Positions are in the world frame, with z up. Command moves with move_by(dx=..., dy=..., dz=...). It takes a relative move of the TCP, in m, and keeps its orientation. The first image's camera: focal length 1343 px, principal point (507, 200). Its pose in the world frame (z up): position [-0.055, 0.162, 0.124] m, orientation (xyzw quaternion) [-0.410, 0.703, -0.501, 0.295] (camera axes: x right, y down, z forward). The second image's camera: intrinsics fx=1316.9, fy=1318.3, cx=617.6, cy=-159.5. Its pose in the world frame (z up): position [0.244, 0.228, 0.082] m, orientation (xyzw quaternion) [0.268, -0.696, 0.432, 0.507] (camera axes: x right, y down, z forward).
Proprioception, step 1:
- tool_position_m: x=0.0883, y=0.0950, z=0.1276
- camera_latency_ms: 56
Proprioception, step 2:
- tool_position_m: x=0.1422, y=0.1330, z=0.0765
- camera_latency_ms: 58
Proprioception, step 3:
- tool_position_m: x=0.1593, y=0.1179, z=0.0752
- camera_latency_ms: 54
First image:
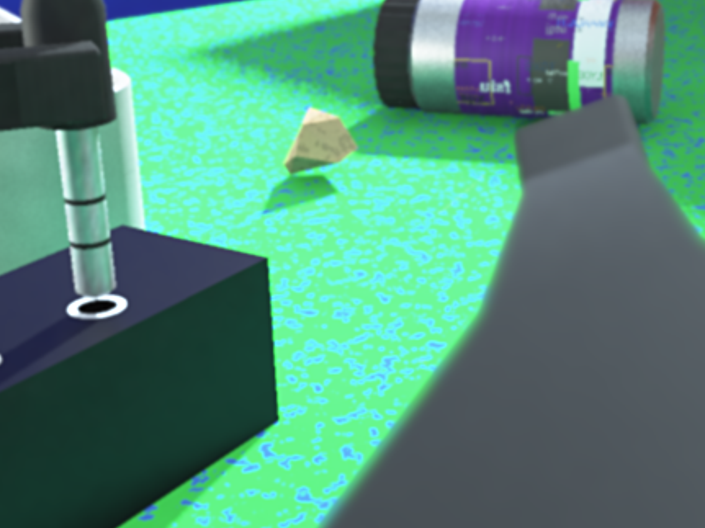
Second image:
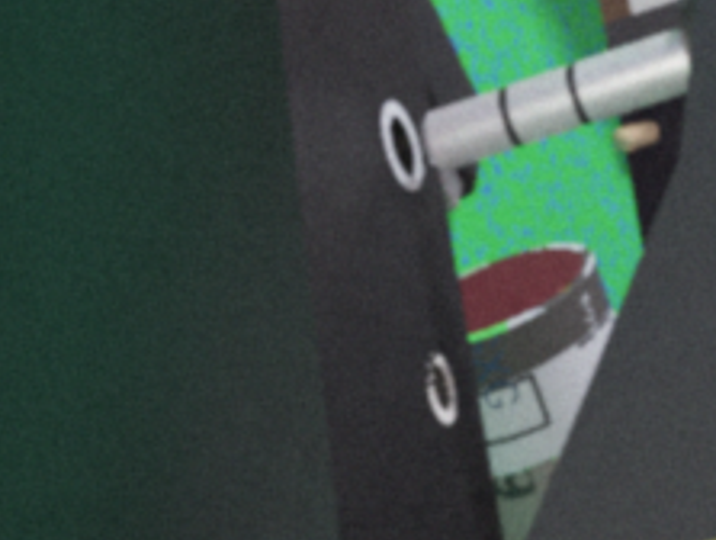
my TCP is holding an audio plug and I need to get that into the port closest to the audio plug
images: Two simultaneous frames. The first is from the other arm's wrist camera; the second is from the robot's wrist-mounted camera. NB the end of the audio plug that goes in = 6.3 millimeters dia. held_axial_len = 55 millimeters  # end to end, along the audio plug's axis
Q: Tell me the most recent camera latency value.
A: 54 ms

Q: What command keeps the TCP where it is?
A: move_by(dx=0.0000, dy=0.0000, dz=0.0000)

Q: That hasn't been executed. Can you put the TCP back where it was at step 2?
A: move_by(dx=-0.0171, dy=0.0151, dz=0.0013)
